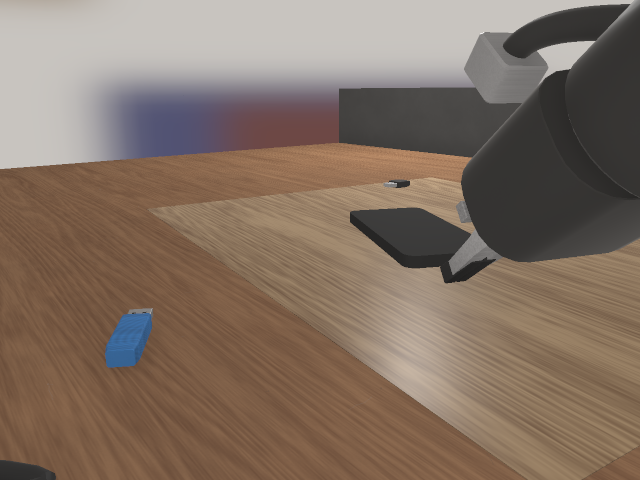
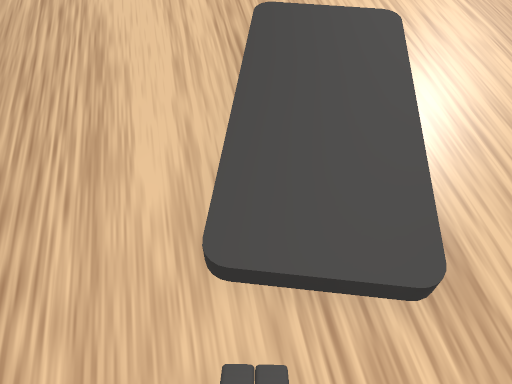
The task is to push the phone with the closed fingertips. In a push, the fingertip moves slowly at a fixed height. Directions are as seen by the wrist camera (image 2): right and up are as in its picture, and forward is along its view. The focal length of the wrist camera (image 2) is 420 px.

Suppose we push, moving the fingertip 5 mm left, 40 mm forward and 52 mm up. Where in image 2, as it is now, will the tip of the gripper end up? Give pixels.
[241, 182]

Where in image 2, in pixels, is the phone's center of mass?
[323, 112]

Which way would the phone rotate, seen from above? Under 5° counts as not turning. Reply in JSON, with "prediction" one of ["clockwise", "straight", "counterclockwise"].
{"prediction": "clockwise"}
